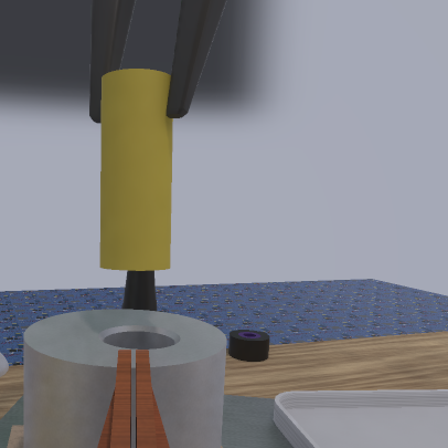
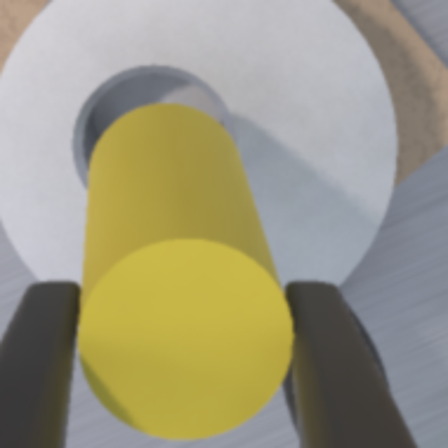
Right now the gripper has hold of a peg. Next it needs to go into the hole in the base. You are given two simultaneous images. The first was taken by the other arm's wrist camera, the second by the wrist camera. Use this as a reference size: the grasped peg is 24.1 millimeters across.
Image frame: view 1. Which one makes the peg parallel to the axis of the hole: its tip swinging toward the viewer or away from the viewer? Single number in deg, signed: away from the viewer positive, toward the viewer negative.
+4
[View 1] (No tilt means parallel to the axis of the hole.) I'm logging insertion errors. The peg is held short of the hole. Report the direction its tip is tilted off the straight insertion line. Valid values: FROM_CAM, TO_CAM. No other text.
TO_CAM
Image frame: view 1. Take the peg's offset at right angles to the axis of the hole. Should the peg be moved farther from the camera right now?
No
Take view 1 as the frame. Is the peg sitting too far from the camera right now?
Yes
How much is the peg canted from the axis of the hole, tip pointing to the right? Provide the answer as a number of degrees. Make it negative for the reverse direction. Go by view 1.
+1
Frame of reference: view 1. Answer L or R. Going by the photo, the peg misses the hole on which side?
L
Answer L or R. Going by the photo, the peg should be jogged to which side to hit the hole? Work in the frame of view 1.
R
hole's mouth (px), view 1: x=139, y=336
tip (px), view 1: x=135, y=267
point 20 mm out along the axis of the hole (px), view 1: x=141, y=279
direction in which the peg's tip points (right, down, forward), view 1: [-0.01, 1.00, 0.07]
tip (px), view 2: x=165, y=177
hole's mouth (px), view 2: x=154, y=145
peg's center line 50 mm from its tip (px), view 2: x=180, y=298
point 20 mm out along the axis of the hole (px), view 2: x=152, y=174
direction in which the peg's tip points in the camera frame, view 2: [-0.05, -0.20, 0.98]
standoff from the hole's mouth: 0.0241 m
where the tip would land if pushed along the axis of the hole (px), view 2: x=167, y=142
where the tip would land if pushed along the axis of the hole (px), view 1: x=133, y=335
